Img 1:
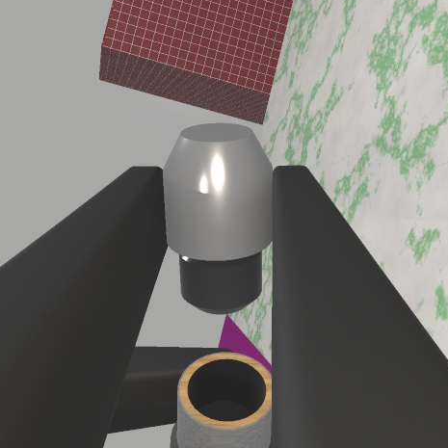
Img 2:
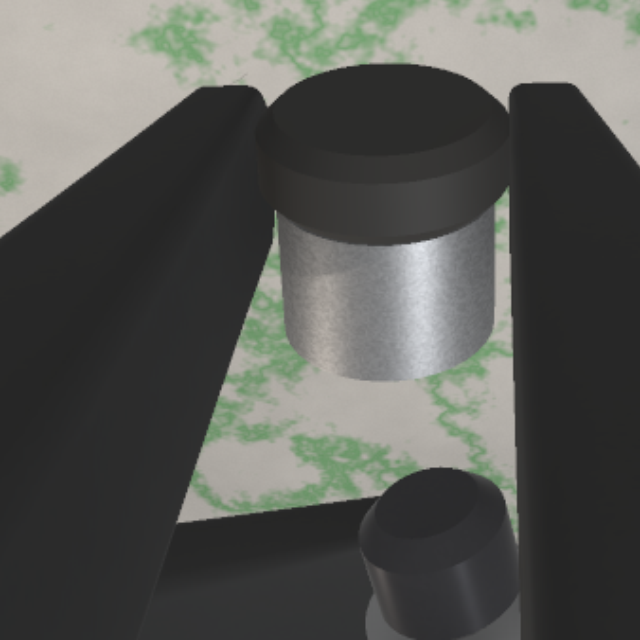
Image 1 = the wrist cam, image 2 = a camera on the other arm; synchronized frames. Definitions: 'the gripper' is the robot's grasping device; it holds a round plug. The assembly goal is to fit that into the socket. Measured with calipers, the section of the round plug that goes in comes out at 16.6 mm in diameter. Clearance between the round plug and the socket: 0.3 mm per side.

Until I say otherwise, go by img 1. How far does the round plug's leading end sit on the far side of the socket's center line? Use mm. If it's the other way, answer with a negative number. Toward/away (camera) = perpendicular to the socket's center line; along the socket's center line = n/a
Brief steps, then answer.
Img 1: tip at [222, 299], socket at [227, 388]
Img 2: tip at [426, 501], socket at [389, 317]
Let g be the gap along the axis, d the offset away from img 1's camera, and s the offset to the right in img 1
s ≈ -2.2 mm
In img 1 it looks 17.3 mm out along the axis: 0.66 g + 0.75 d + 0.01 s = 17.3
In img 2 it looks 3.3 mm across the axis (right is positive): 1.0 d - 0.03 s = 3.3
Solving: g = 22.6 mm, d = 3.2 mm
So: 3.2

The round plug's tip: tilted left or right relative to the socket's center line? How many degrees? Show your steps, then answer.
Tip at [222, 299]
30 mm back along its center line: [217, 160]
If it were straight, that would be at [228, 175]
The difference has a component of 12.5 px left
At about 5.36 px/mm, that's 12.5 / 5.36 = 2.3 mm
Its tail end leans asin(2.3 / 30) = 4° that way, so its tip points right
So: 4° right

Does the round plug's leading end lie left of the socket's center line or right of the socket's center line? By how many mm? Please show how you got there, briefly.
Tip at [222, 299], socket at [227, 388]
Gap along the axis ≈ 22.6 mm
Pushed straight in, it lands at [217, 376]
Its miss has a component of 9.8 px left
Scale that way ≈ 4.55 px/mm
Offset = 9.8 / 4.55 = 2.2 mm
So: 2.2 mm left

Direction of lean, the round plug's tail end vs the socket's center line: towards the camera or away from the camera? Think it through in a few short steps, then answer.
If it were straight, the round plug would be seen about 48° from end-on
It's seen about 61° from end-on
Its tail end leans 61 - 48 = 13° away from the camera, so its tip points towards the camera
So: Away
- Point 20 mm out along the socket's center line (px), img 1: [231, 320]
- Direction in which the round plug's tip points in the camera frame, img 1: [0.01, 0.95, 0.31]
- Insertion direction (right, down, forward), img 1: [-0.08, 0.86, 0.51]
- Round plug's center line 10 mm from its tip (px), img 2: [447, 573]
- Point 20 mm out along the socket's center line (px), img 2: [395, 471]
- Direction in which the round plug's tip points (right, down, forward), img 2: [-0.23, -0.91, -0.35]
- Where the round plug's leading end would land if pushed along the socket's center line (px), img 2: [422, 327]
